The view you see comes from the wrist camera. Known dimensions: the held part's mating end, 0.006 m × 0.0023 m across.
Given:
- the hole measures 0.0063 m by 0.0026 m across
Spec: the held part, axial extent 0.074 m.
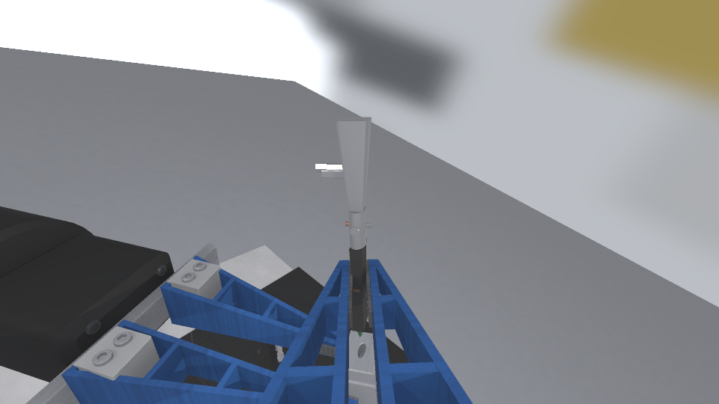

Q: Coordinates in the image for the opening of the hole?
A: [361, 350]
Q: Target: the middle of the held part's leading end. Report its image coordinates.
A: [360, 333]
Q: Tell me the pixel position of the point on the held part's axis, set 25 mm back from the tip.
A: [358, 273]
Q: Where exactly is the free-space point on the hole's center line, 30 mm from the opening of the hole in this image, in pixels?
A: [356, 288]
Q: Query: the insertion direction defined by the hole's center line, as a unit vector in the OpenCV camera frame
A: [0.06, 0.89, 0.46]
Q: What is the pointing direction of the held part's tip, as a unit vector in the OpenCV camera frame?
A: [0.02, 0.94, 0.35]
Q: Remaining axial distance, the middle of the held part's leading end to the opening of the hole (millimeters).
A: 8.7 mm
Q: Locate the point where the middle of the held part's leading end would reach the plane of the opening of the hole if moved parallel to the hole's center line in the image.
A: [362, 350]
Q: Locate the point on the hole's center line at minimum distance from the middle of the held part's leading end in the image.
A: [360, 333]
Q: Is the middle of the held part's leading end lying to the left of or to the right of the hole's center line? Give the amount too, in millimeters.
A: 0.1 mm right
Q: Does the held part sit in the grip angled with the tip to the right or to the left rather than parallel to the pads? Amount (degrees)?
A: 0°
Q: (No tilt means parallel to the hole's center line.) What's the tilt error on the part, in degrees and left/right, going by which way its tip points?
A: 3° left
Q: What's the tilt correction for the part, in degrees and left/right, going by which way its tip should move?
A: 3° right
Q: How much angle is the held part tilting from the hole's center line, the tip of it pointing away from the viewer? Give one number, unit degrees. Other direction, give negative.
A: -6
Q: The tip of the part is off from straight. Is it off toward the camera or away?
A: toward
